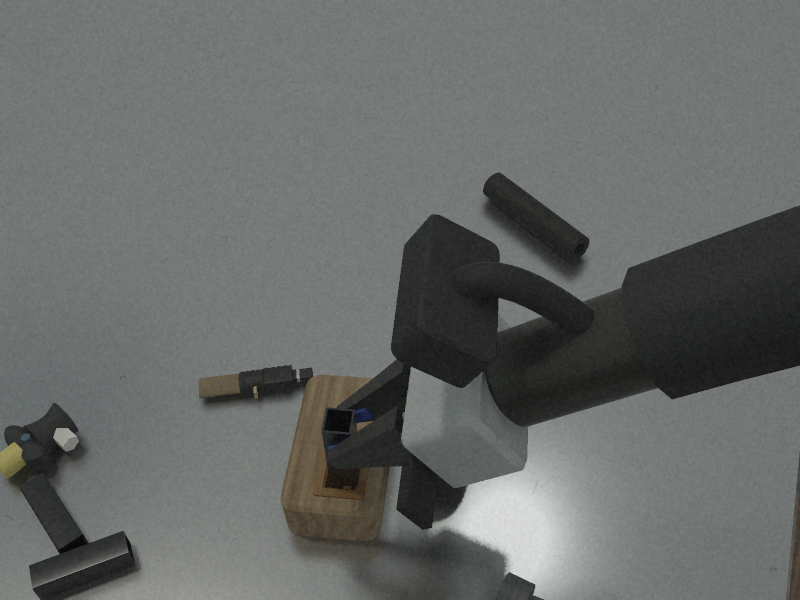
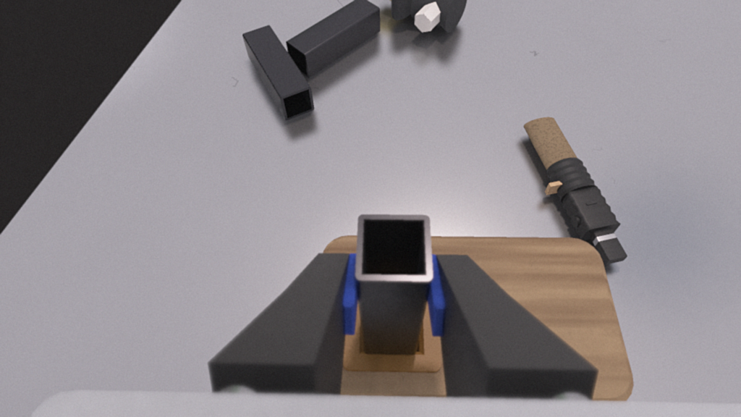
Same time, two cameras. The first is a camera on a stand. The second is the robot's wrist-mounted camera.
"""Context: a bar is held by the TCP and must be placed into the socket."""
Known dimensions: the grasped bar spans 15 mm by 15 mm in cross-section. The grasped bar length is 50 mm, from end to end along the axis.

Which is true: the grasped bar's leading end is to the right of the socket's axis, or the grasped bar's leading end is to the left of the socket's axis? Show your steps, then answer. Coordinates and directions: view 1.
Tip at (345, 473), socket at (341, 474)
Gap along the axis ≈ 2.0 mm
Pushed straight in, it lands at (346, 475)
Its miss has a component of 3.9 px right
Scale that way ≈ 1.86 px/mm
Offset = 3.9 / 1.86 = 2.1 mm
Final answer: right
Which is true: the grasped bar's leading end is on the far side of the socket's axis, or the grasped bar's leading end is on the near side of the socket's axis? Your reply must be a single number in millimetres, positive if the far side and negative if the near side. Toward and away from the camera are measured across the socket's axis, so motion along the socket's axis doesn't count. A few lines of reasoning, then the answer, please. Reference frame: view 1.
View 1: tip at (345, 473), socket at (341, 474)
View 2: tip at (389, 328), socket at (391, 322)
Let g be the gap along the axis, d the offset away from view 1's camera, and s the offset to the right in view 1
s ≈ 2.1 mm
In view 1 it looks 0.0 mm out along the axis: 0.52 g + 0.85 d = 0.0
In view 2 it looks -0.4 mm across the axis (right is positive): 0.94 d + 0.34 s = -0.4
Solving: g = 1.9 mm, d = -1.2 mm
Final answer: -1.2
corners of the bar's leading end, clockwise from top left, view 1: (334, 460), (361, 462), (357, 487), (329, 484)
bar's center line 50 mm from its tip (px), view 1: (338, 421)
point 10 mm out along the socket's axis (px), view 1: (340, 464)
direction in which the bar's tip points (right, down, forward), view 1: [0.03, 0.66, 0.75]
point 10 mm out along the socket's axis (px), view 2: (392, 310)
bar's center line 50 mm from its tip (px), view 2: (393, 247)
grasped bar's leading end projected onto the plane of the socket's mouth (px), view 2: (389, 330)
